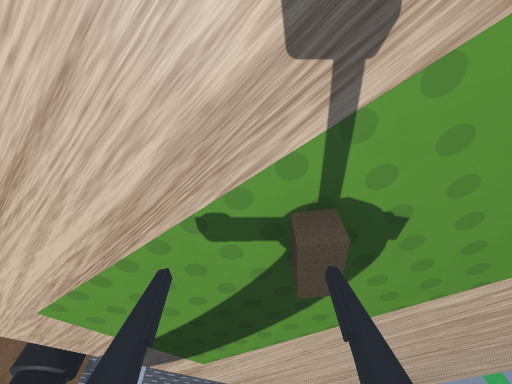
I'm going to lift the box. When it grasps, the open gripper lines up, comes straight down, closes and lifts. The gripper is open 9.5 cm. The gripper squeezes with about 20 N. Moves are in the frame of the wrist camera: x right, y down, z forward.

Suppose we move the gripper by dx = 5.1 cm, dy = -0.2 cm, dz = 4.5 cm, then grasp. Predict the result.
It's held firmly, and lifts cleanly.
